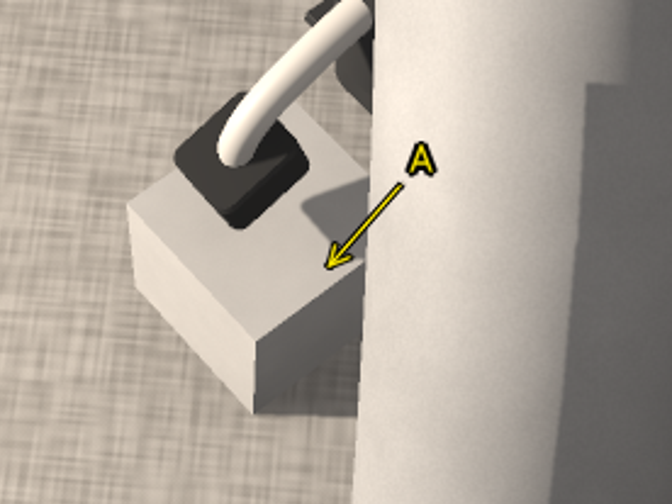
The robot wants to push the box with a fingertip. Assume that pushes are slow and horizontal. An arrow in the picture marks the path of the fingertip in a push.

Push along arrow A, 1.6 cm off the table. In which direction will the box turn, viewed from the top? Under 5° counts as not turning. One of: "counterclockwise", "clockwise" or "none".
clockwise
